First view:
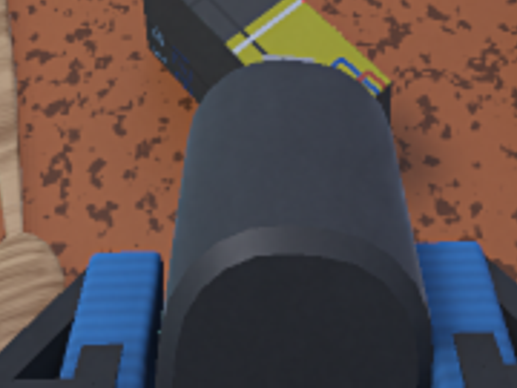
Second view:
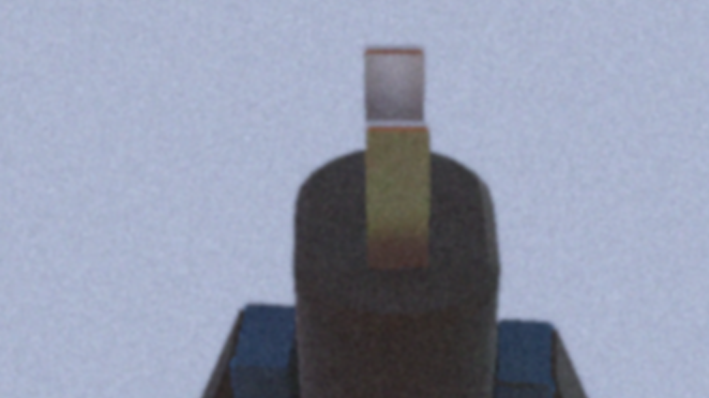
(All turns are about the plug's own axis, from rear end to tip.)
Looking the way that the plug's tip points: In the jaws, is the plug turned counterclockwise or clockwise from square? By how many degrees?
Clockwise, 6°

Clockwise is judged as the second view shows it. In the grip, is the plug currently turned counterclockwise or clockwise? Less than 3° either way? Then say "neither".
Counterclockwise

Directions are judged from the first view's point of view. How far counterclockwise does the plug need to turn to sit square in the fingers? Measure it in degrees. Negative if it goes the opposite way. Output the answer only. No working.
+6
